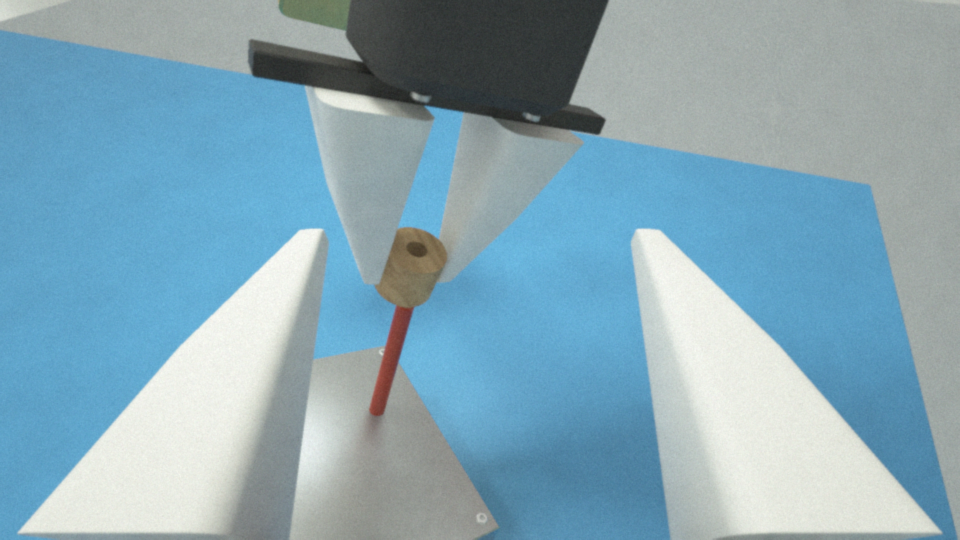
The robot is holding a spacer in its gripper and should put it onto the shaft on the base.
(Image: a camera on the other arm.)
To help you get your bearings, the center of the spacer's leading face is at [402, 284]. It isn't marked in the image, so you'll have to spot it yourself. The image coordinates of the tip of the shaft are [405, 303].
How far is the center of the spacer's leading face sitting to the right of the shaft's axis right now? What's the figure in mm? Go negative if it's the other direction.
-3
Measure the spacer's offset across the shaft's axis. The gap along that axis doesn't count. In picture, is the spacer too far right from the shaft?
No
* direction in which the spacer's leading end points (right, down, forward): [-0.36, 0.66, 0.66]
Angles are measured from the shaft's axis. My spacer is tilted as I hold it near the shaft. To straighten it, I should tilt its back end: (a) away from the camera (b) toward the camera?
a
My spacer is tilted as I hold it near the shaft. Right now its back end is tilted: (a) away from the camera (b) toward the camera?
b
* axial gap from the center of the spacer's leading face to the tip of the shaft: 10 mm
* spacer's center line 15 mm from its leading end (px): [414, 256]
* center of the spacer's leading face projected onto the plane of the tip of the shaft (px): [397, 305]
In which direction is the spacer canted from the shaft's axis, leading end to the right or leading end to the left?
left
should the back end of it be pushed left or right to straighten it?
left
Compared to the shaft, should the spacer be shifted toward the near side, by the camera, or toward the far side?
Toward the far side, 2 mm.
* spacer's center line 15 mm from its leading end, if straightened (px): [411, 249]
